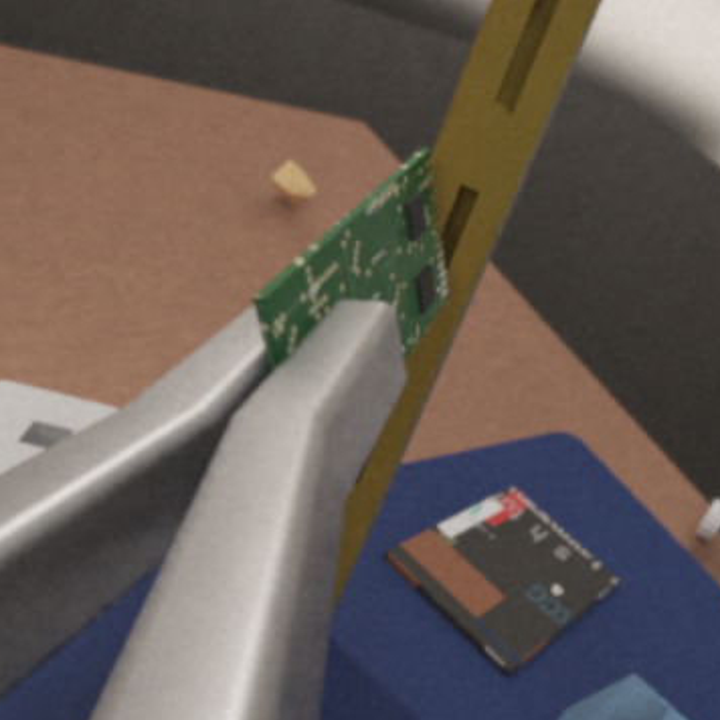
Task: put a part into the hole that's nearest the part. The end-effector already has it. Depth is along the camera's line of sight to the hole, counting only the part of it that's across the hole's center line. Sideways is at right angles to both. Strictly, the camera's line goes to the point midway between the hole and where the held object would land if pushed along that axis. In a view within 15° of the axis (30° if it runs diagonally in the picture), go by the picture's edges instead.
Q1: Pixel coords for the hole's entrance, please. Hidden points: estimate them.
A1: [442, 256]
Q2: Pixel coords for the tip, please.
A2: [436, 225]
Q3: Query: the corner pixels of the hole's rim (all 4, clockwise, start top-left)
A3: [461, 183], [479, 192], [425, 323], [407, 316]
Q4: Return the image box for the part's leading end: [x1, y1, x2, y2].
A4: [422, 148, 449, 296]
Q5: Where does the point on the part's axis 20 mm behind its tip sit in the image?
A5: [400, 268]
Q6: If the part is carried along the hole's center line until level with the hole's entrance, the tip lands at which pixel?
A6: [445, 210]
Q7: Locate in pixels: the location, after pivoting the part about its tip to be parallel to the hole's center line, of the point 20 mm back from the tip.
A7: [412, 265]
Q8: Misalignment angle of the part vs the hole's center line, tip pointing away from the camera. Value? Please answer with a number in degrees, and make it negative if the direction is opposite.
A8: -5
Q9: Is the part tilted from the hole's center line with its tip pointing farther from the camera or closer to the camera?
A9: Closer
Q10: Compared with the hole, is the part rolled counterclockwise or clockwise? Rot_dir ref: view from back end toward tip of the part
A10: Counterclockwise
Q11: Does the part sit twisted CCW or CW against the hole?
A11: It sits twisted 26° CCW.
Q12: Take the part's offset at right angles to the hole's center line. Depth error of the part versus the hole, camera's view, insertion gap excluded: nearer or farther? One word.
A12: nearer
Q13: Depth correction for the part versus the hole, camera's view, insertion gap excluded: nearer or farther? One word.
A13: farther
